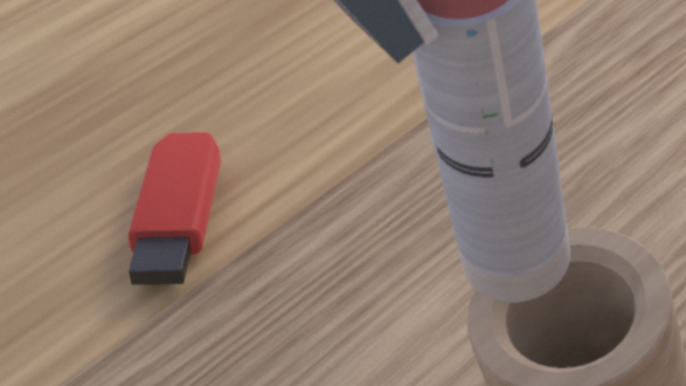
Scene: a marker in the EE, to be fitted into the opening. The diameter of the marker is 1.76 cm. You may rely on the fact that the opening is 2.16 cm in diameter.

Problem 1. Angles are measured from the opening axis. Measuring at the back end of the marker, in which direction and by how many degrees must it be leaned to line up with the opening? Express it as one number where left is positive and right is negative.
+4°

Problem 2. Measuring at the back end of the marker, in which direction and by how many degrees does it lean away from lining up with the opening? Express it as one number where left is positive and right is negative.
-4°

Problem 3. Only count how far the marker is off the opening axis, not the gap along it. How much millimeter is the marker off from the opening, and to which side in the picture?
6 mm to the left

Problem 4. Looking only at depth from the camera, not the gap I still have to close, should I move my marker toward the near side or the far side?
Toward the near side.

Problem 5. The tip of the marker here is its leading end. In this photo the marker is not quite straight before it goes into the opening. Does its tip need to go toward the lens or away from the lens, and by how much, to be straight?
Toward the lens, 6°

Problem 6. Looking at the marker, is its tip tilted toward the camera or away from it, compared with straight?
away
